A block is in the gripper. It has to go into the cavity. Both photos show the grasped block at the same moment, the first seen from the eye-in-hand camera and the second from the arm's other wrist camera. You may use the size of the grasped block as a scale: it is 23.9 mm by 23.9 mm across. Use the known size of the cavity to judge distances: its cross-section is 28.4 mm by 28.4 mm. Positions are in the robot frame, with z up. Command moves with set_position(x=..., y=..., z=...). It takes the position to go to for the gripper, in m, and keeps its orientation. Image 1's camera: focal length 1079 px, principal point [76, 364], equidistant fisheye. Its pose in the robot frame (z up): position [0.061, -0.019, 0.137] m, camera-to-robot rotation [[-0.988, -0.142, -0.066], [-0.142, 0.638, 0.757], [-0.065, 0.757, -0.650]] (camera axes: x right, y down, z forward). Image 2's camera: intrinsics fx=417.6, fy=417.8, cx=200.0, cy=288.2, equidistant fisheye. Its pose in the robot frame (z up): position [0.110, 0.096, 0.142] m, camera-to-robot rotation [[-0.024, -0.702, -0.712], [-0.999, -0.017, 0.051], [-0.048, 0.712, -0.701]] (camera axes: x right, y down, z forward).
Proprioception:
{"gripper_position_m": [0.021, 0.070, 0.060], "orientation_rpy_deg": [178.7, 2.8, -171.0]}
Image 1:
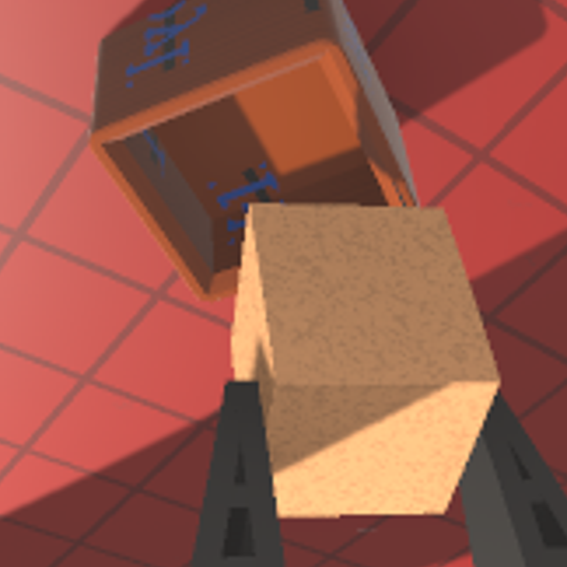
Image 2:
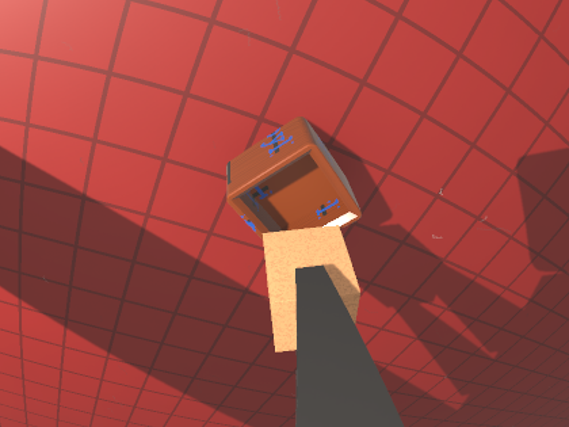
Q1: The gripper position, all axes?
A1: [0.021, 0.070, 0.060]
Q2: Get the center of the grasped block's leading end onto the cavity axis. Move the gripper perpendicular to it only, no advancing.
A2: set_position(x=0.029, y=0.070, z=0.060)
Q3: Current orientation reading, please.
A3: [178.7, 2.8, -171.0]
